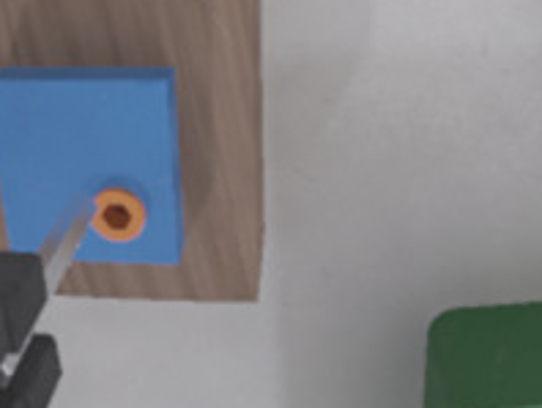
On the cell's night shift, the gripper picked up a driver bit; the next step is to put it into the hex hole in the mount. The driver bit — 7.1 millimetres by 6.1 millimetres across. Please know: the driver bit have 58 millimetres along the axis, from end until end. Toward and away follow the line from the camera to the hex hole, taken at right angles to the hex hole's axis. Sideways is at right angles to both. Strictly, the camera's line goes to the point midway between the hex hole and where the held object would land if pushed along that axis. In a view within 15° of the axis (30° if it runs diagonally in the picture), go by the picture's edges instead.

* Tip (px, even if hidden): x=83, y=205
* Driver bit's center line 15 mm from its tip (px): x=64, y=239
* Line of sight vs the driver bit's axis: 31°
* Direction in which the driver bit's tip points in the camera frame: [0.00, -0.28, 0.96]
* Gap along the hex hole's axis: 14 mm
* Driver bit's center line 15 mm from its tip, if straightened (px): x=64, y=238
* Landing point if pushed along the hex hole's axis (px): x=98, y=179
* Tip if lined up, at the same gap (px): x=103, y=244
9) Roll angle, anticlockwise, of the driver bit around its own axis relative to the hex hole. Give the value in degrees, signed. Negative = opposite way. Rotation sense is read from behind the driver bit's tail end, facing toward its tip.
0
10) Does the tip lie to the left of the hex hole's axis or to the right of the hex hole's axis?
Left
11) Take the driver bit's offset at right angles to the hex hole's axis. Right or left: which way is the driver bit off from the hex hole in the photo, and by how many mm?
Left, 8 mm
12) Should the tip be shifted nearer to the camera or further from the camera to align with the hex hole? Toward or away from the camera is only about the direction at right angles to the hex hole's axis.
Further
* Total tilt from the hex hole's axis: 0°
